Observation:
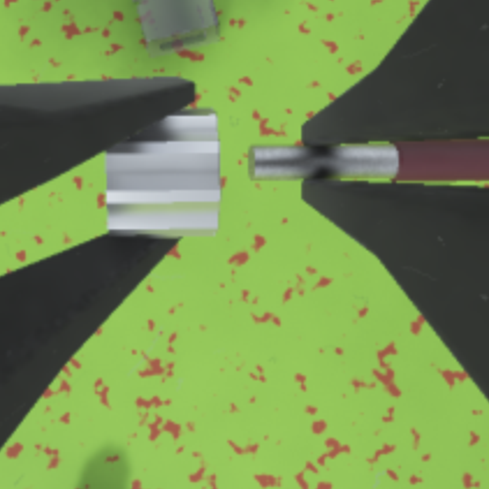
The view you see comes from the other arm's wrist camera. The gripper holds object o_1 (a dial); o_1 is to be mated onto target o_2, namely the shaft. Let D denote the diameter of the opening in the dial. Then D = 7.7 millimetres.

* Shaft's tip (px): [251, 163]
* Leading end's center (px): [214, 171]
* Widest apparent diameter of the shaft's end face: 36 px
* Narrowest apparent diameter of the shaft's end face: 8 px
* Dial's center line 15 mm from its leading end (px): [141, 172]
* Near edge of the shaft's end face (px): [255, 162]
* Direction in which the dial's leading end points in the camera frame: [1.00, -0.01, 0.04]
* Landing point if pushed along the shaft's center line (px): [250, 171]
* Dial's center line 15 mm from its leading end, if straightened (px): [142, 172]
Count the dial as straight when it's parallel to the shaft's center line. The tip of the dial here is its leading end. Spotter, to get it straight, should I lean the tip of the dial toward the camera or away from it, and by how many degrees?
Away from the camera, 5°
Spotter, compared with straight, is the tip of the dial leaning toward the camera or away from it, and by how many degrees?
Toward the camera, 5°
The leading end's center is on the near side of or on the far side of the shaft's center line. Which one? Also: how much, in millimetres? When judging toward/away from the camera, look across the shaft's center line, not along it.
0.7 mm to the far side
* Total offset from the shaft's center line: 1.8 mm
